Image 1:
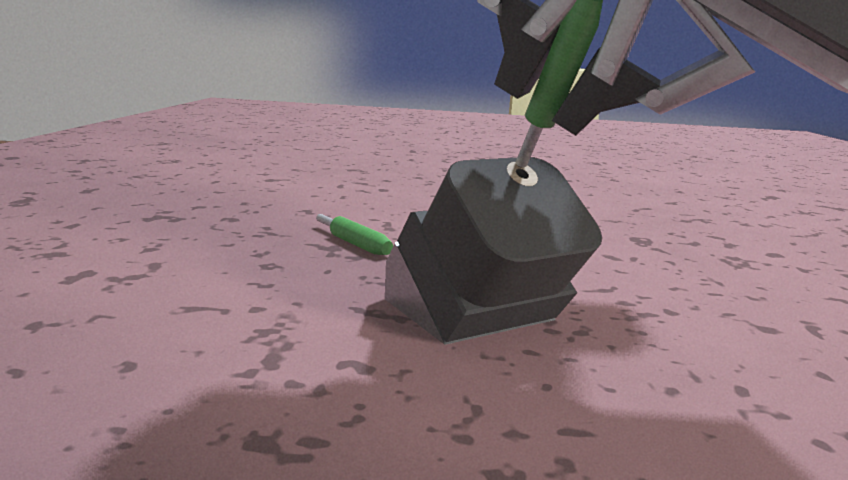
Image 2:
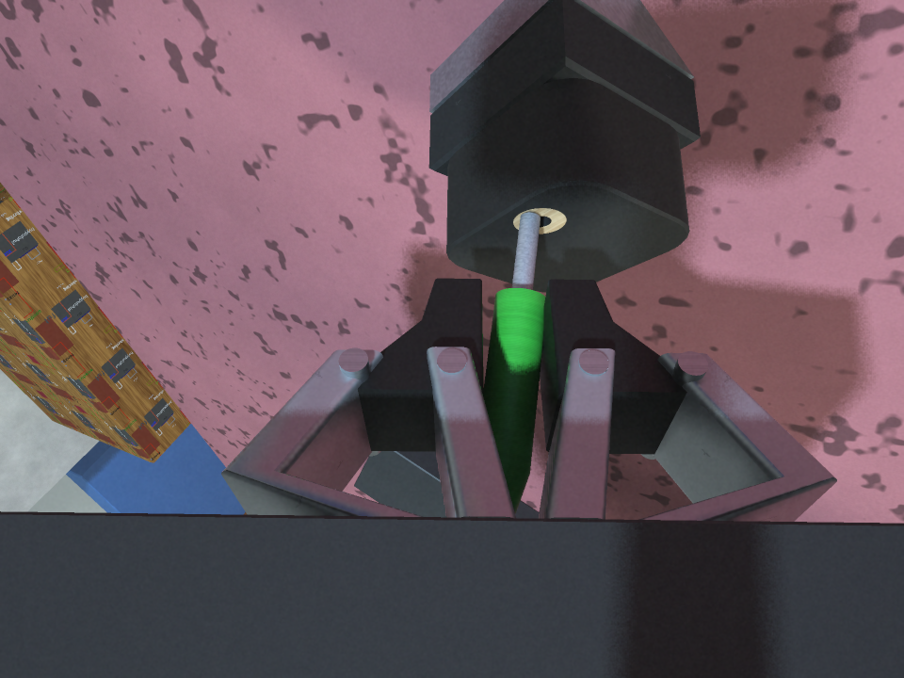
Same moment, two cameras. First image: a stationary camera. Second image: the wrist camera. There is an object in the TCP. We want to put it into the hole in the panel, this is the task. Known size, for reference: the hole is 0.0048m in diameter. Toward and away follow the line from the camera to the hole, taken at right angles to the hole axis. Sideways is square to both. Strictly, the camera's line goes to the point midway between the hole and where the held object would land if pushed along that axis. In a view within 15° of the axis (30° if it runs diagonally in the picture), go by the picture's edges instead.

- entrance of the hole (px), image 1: (522, 173)
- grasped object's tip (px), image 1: (520, 164)
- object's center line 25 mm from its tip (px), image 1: (548, 99)
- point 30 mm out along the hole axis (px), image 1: (567, 100)
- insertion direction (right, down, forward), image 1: [-0.33, 0.63, 0.70]
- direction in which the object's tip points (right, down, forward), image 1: [-0.23, 0.70, 0.68]
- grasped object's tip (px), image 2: (530, 215)
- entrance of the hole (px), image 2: (539, 221)
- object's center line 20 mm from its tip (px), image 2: (520, 308)
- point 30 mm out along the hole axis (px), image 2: (544, 363)
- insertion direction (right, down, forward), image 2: [0.01, -0.95, 0.32]
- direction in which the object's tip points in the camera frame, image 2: [0.14, -0.94, 0.31]
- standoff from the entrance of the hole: 0.0003 m
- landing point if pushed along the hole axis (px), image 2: (530, 213)
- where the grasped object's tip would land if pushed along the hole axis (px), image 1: (520, 165)
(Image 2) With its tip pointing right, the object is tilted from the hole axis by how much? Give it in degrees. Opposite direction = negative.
7
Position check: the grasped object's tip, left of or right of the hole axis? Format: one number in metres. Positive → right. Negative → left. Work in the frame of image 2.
-0.0017
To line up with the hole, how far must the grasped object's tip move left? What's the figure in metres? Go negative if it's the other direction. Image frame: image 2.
-0.0017
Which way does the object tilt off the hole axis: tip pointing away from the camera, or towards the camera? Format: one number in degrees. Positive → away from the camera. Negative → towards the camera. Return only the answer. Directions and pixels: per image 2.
1
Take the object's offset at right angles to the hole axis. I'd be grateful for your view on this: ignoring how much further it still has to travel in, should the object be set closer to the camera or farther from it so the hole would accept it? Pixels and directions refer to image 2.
farther
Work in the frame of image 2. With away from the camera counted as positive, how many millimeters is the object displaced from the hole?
-3.4 mm
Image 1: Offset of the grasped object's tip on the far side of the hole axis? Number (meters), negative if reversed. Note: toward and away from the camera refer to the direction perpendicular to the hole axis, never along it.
0.0033
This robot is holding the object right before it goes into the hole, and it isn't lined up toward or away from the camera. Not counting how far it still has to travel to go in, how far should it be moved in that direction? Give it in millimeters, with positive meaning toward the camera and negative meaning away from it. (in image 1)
+3.3 mm
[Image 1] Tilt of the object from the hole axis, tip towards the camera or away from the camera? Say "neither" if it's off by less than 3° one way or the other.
neither
